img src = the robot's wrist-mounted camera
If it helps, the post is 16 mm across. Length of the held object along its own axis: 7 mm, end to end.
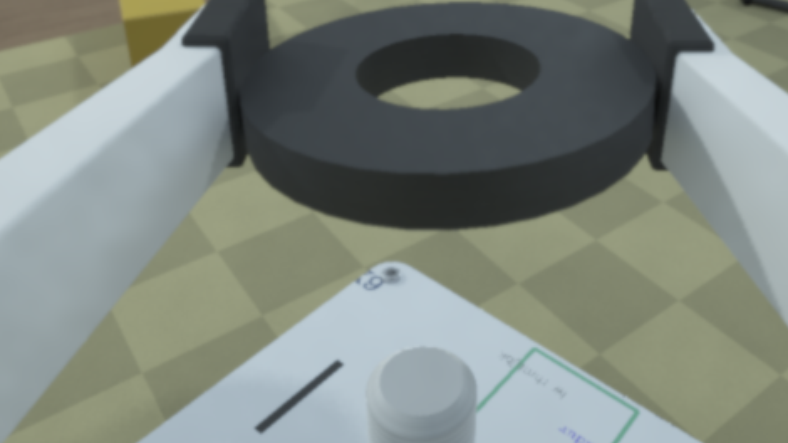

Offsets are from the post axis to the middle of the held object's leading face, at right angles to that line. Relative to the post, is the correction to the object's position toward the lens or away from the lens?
Toward the lens
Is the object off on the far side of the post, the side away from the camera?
Yes
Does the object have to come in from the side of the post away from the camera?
Yes
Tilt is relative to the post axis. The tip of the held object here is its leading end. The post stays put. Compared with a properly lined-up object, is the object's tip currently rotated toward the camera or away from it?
The tip is rotated 4° toward the camera.
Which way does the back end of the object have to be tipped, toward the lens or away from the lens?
Toward the lens
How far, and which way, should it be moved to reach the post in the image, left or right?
3.9 mm left
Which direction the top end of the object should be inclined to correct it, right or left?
It should be inclined to the right.
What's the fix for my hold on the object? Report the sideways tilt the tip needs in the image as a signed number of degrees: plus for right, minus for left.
-3°
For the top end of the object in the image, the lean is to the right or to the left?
left
